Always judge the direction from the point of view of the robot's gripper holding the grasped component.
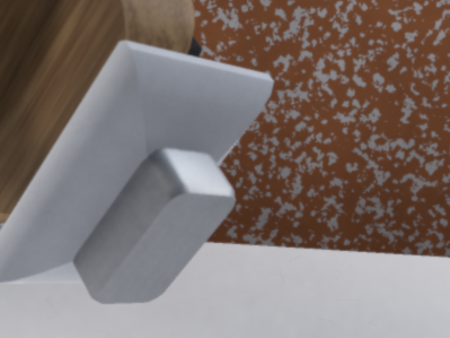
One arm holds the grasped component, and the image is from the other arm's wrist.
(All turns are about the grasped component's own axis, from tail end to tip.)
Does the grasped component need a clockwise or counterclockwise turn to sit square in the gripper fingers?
Clockwise

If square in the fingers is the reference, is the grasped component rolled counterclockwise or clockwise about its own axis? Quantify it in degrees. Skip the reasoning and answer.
15 degrees counterclockwise
